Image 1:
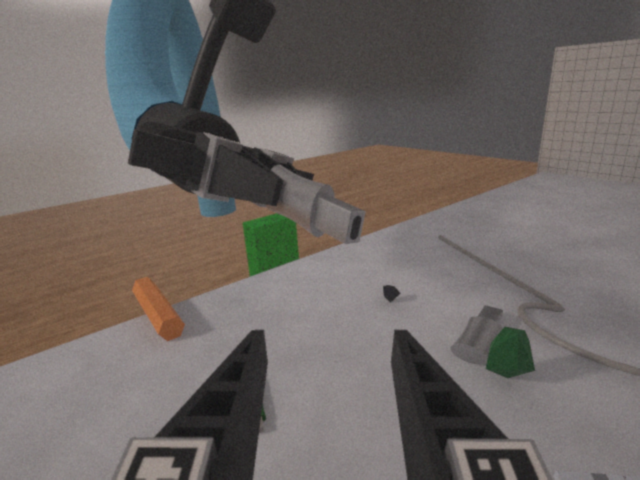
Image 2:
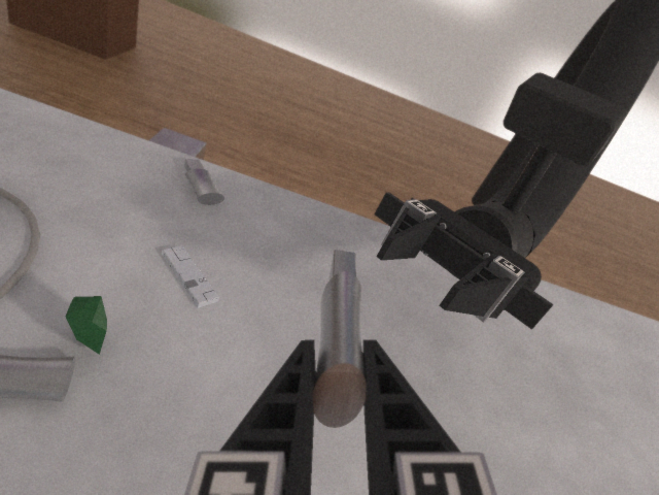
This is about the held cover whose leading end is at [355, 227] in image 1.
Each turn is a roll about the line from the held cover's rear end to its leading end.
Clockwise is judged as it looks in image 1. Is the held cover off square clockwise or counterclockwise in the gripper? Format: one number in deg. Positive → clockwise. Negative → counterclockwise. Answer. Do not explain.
-10
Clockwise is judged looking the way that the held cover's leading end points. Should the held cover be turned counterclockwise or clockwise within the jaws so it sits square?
counterclockwise
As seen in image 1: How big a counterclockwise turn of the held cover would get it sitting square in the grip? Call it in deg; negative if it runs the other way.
-10
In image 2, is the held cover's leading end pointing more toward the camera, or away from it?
away
